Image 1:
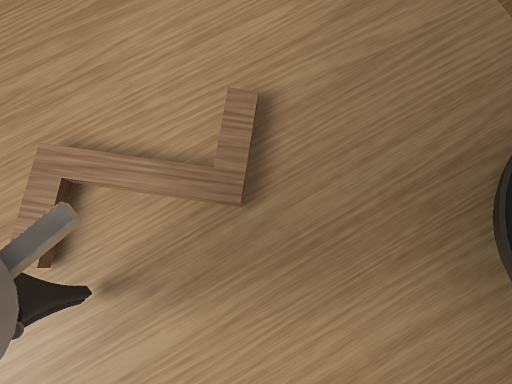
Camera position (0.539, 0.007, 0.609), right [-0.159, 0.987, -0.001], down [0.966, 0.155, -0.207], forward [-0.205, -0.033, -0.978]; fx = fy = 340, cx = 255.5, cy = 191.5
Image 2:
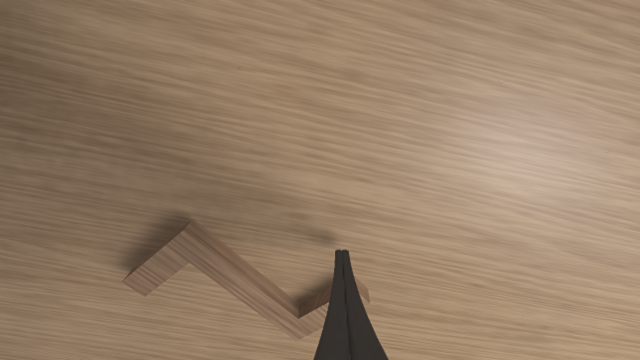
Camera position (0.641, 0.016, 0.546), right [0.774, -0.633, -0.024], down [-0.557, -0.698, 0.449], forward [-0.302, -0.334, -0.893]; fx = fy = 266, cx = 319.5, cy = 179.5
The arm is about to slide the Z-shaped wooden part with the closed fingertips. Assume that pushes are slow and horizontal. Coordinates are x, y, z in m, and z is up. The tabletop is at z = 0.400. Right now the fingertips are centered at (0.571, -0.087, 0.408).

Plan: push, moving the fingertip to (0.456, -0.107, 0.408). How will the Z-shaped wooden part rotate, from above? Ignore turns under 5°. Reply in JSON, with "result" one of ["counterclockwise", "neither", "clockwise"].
{"result": "clockwise"}
